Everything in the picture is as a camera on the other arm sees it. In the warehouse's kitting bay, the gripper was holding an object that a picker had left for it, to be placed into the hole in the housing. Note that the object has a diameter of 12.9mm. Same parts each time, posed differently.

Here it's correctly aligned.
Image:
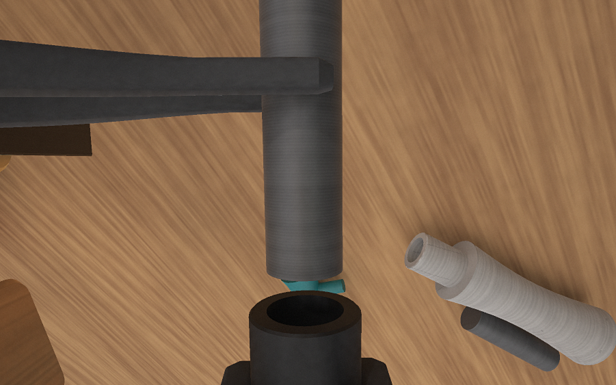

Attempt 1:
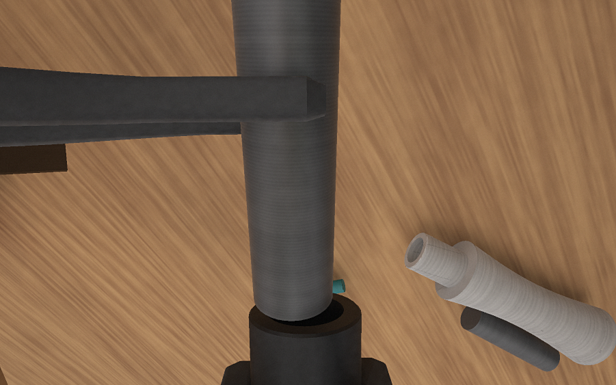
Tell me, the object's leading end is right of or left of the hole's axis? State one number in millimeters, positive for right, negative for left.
-2.0
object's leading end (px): [293, 293]
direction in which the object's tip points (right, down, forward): [0.00, 0.92, 0.40]

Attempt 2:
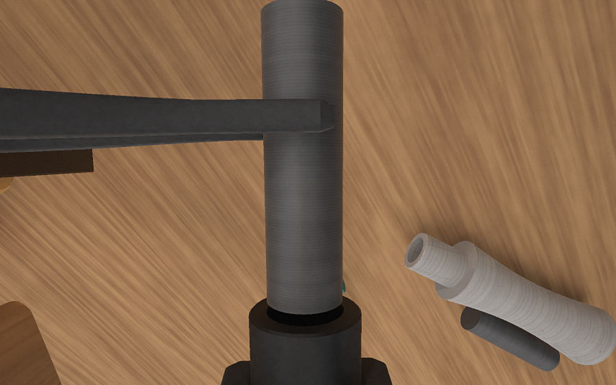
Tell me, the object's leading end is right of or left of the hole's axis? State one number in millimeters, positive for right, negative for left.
0.0
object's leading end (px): [304, 298]
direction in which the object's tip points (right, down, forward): [0.01, 0.99, 0.12]

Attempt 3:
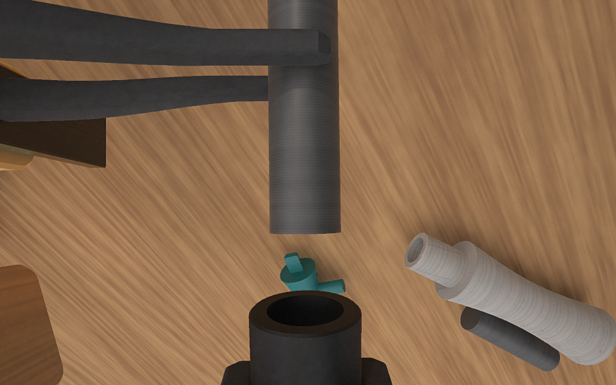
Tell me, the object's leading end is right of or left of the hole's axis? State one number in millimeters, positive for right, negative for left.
0.2
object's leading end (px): [305, 232]
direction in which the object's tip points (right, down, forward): [0.01, 1.00, -0.03]

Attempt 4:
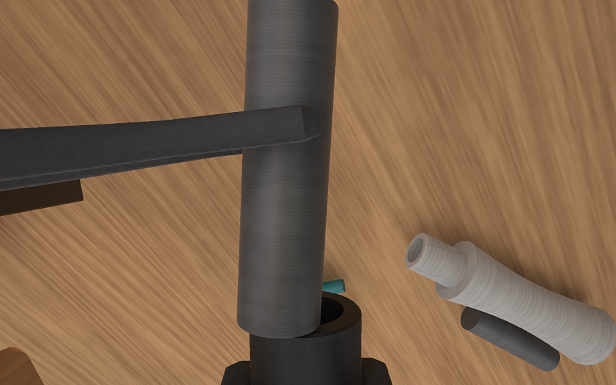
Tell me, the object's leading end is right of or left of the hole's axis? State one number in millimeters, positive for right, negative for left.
-4.3
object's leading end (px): [278, 319]
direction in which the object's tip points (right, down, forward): [-0.05, 0.99, 0.10]

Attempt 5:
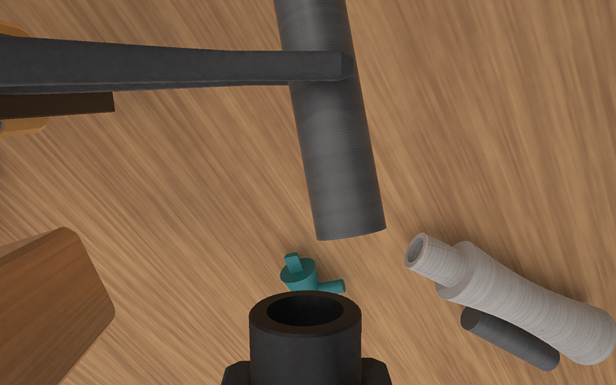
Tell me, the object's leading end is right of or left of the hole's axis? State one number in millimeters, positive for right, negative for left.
8.3
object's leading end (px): [351, 233]
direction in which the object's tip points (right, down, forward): [0.18, 0.98, 0.01]

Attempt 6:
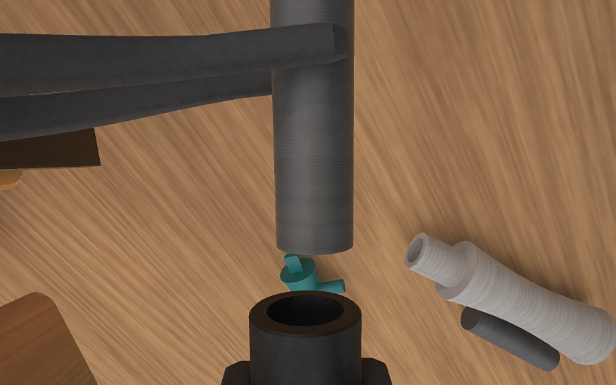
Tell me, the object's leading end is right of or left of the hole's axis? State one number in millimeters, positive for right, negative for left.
1.8
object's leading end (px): [314, 244]
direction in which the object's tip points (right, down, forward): [0.01, 0.99, 0.15]

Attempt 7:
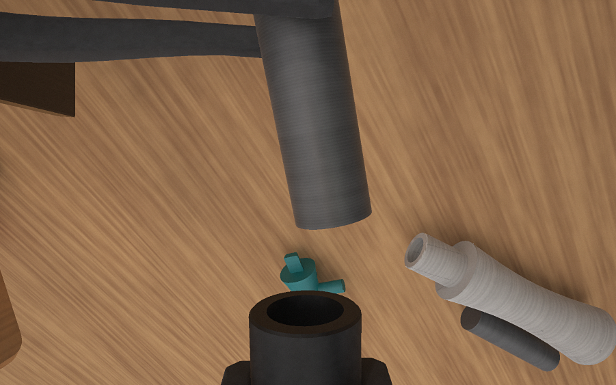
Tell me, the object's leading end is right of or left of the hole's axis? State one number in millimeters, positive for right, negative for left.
4.9
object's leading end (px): [333, 217]
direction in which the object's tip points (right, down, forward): [0.18, 0.96, 0.20]
